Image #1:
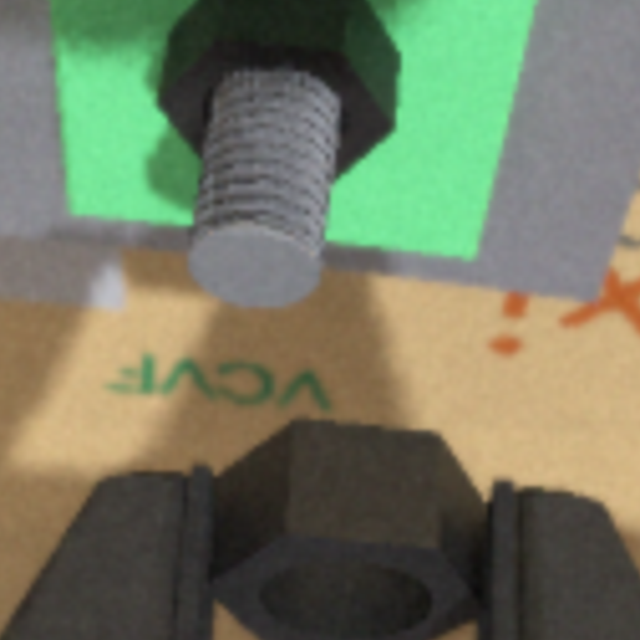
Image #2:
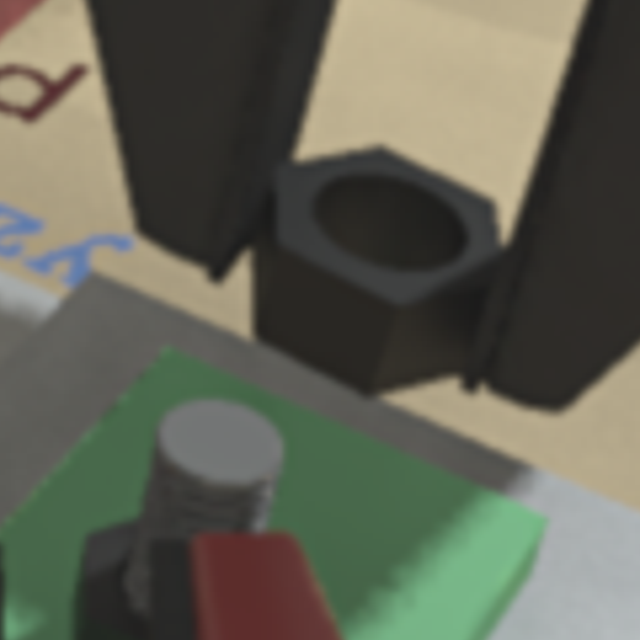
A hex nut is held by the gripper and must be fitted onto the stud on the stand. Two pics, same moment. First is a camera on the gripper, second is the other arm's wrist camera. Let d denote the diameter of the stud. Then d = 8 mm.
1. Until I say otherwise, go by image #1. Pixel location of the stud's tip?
(253, 271)
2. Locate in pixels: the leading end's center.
(351, 486)
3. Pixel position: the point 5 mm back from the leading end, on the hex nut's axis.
(347, 569)
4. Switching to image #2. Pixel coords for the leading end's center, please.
(360, 318)
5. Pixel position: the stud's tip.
(220, 439)
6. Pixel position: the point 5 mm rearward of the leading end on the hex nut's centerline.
(382, 247)
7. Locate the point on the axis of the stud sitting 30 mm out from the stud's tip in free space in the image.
(310, 15)
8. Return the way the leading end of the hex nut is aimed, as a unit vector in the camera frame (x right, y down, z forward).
[-0.10, 0.83, 0.55]
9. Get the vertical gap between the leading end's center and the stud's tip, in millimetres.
12.9 mm
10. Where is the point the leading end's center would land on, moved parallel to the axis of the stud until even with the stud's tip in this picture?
(318, 489)
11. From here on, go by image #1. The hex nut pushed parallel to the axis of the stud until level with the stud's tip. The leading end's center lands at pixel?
(370, 289)
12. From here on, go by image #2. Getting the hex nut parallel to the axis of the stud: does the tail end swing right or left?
left
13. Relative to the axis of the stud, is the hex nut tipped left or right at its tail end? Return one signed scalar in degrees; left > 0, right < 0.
-3
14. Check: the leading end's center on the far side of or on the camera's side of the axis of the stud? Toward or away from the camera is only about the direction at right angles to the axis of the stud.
camera's side
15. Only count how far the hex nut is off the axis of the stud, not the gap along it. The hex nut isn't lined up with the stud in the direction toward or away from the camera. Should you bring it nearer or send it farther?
Farther
